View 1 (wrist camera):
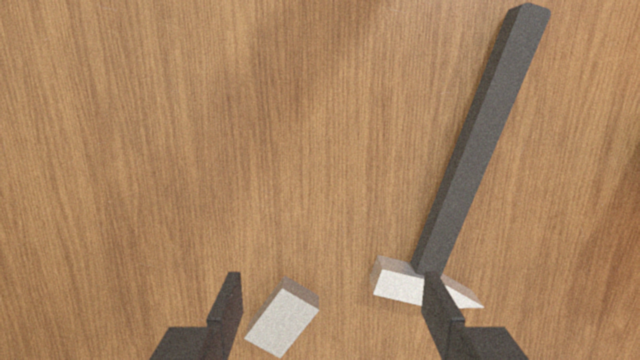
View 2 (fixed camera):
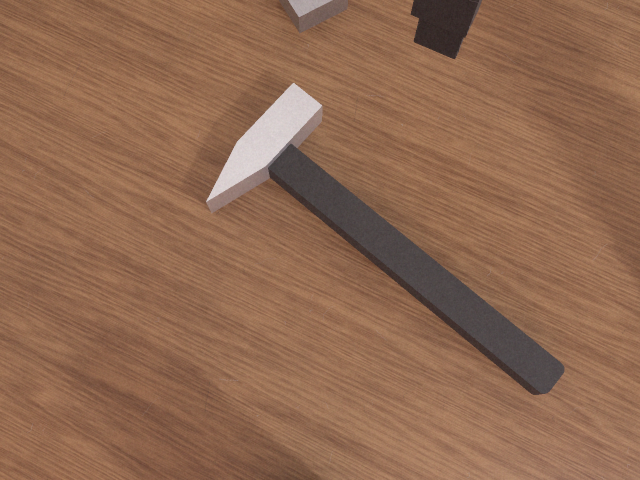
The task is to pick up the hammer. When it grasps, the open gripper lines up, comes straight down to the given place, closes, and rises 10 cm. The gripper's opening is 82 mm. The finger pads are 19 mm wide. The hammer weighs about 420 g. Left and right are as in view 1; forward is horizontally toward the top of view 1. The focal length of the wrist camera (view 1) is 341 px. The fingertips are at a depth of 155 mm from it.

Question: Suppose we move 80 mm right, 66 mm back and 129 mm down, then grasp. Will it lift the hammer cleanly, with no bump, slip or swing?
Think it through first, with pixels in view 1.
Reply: Open fingertips: [370, 268] and [464, 268]
Their height above the table: 13 mm
Way in: clear.
The fingers overlap it by 12 mm from their tips.
Width at the pads: 62 mm
Once gripped, the pads press on it about 15° from head-on.
Weight: about 420 g
Center of mass: [423, 268], 12 mm horizontally from the middle of where it's gripped
The pads can hold that.
Answer: Yes

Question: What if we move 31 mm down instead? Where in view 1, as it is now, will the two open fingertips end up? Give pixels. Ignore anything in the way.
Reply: [254, 257] and [405, 258]

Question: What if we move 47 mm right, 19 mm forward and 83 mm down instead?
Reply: [337, 193] and [459, 193]
